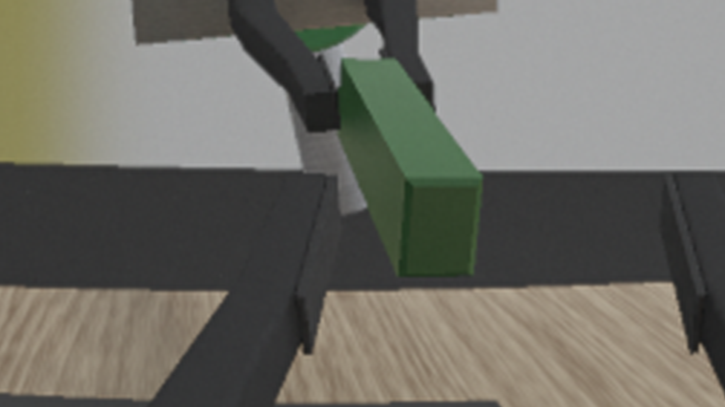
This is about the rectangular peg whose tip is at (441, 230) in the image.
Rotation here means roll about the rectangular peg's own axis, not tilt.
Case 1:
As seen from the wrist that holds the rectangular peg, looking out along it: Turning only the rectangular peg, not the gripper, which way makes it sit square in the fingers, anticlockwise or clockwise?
clockwise

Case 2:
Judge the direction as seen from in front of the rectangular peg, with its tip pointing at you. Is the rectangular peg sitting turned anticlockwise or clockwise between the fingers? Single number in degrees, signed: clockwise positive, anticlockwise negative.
7

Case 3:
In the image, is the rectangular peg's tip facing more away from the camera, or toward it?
toward

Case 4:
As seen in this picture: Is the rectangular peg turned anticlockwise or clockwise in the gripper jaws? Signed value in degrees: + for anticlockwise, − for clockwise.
-7

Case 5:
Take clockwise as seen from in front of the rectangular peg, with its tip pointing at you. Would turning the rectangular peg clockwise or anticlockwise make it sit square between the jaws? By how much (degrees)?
7° anticlockwise
